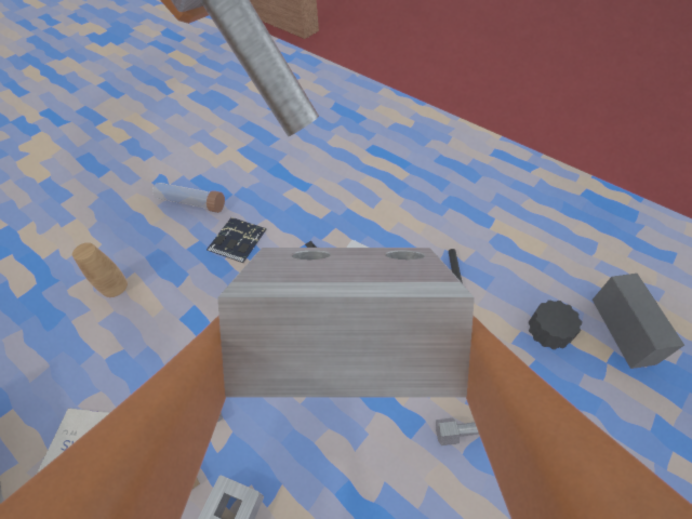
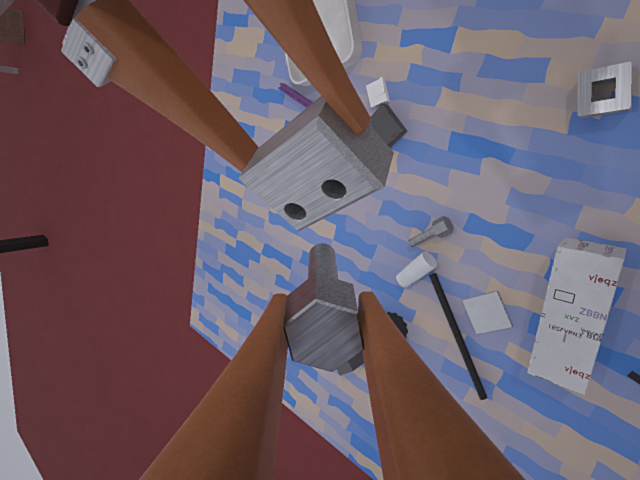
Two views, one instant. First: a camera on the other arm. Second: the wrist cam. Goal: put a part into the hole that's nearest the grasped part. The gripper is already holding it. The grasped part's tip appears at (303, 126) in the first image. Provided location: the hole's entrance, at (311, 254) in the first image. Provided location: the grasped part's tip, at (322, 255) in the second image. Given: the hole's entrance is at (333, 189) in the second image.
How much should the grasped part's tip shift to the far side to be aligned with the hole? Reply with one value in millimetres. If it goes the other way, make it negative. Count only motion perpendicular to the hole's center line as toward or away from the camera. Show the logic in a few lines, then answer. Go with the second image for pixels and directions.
The second image: tip at (322, 255), hole at (333, 189)
The first image: tip at (303, 126), hole at (311, 254)
Let g be the gap along the axis, d the offset away from the second image's camera, and s the offset to the right in the second image
s ≈ 4.2 mm
In the second image it looks 20.4 mm out along the axis: 0.69 g + 0.72 d - 0.02 s = 20.4
In the first image it looks 28.9 mm out along the axis: 0.97 g + 0.1 d + 0.21 s = 28.9
Solving: g = 28.8 mm, d = 0.9 mm
So: -0.9

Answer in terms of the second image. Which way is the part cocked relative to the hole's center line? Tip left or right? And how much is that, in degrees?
left, 7°

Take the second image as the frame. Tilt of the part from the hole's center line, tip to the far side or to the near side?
far side

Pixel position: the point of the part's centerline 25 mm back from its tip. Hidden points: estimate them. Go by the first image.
(235, 17)

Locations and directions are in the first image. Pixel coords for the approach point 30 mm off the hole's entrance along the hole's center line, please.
(308, 119)

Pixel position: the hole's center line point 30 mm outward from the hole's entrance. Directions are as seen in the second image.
(309, 252)

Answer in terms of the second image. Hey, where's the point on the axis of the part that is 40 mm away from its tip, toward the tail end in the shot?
(324, 325)

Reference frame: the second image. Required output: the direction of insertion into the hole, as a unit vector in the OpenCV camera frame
[0.28, -0.73, 0.63]

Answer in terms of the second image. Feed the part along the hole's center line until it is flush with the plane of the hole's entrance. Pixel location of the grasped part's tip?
(344, 195)

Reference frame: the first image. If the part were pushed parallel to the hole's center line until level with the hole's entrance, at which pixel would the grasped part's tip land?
(306, 250)

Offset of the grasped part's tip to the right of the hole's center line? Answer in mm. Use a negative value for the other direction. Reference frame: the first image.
-1.1

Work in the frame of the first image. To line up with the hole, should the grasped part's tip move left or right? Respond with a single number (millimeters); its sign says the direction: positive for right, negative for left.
+1.1

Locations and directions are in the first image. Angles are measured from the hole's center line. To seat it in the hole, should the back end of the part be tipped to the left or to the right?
right
